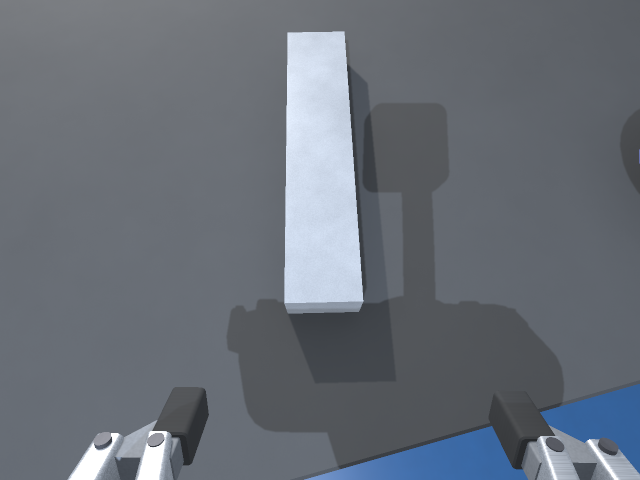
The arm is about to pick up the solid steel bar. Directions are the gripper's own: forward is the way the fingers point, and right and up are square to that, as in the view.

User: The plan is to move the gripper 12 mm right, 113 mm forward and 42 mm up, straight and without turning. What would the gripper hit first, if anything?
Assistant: Nothing

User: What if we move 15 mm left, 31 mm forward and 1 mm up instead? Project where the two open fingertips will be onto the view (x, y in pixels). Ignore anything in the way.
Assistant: (192, 343) and (425, 346)

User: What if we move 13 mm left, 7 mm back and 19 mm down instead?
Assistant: (171, 459) and (452, 462)

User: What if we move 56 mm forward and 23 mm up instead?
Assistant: (236, 270) and (449, 272)
